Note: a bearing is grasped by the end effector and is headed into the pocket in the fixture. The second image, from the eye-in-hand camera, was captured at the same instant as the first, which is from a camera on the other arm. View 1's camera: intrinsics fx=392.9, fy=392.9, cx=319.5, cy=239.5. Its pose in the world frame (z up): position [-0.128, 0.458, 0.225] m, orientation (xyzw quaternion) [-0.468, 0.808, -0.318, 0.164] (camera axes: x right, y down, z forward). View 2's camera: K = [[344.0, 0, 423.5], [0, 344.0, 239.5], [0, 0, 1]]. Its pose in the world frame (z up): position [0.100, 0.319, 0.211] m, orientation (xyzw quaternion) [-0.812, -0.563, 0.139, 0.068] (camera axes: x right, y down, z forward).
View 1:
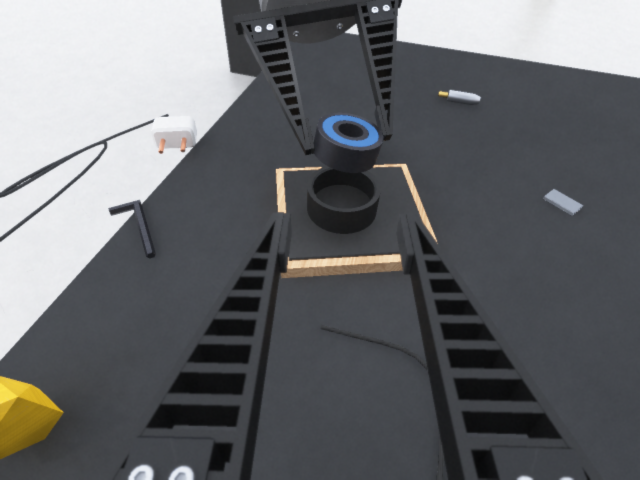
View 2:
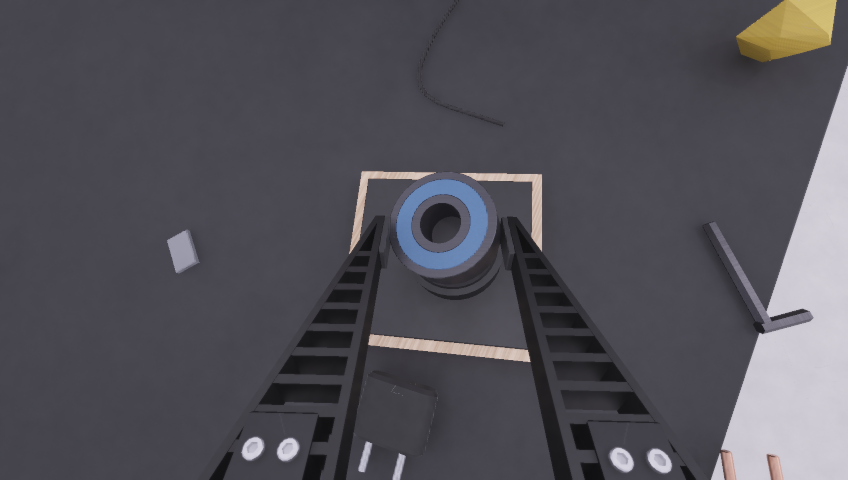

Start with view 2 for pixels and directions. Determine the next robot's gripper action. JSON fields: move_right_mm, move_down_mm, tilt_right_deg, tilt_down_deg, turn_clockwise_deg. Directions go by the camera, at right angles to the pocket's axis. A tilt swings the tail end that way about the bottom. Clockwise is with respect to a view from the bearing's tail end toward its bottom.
{"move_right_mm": -0.9, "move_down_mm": -3.1, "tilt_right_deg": 9, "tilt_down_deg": 0, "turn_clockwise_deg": 0}

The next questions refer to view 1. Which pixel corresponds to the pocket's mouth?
(344, 186)

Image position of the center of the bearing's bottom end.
(344, 152)

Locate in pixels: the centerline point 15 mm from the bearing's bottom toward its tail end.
(349, 133)

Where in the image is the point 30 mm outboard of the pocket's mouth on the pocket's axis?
(347, 152)

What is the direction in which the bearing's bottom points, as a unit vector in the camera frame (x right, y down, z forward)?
[-0.18, 0.68, 0.71]

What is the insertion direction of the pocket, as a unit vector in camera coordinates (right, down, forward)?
[-0.03, 0.67, 0.74]

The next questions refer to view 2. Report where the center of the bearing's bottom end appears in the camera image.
(450, 234)

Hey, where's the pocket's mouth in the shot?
(452, 243)

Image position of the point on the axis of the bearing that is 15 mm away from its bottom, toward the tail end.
(441, 224)

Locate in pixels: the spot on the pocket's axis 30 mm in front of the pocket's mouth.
(447, 226)

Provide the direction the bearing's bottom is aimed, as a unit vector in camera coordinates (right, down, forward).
[0.30, 0.25, 0.92]

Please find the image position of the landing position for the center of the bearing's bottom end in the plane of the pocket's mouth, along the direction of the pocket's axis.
(454, 249)

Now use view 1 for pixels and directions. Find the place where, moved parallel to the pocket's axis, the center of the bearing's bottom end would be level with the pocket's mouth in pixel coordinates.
(341, 183)
